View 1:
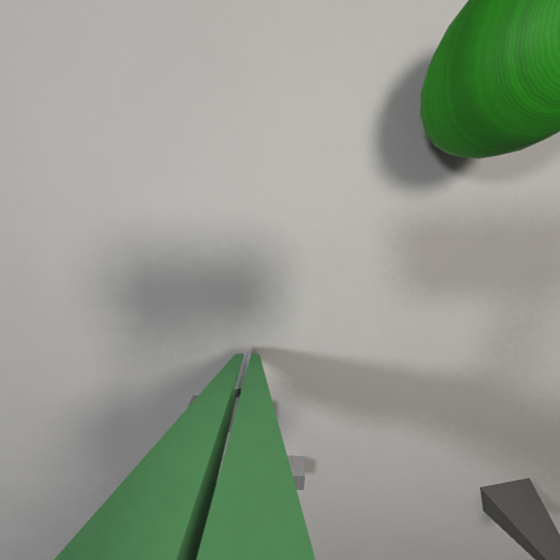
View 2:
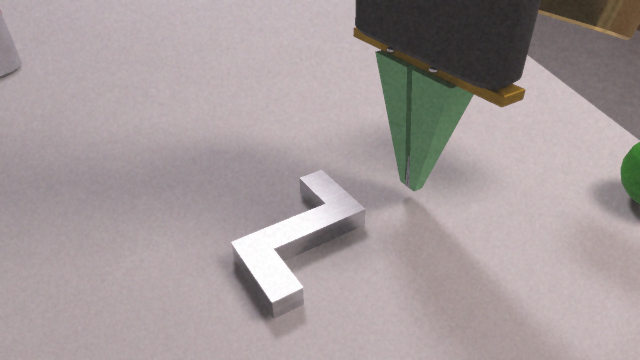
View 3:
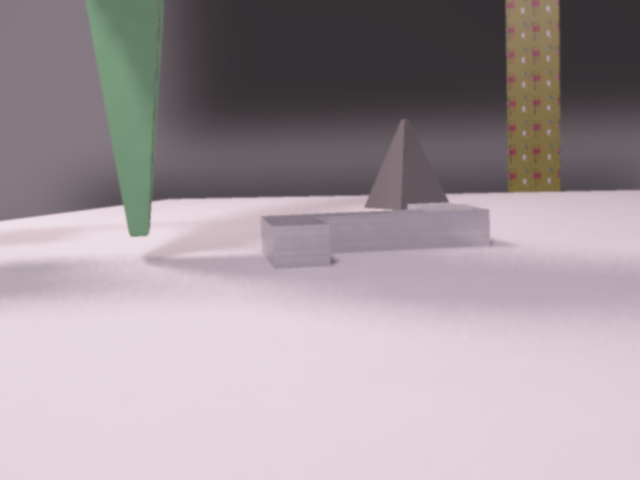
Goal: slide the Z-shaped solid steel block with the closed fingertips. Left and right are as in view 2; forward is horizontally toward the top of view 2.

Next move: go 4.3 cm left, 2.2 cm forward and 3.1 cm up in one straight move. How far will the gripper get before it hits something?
All the way
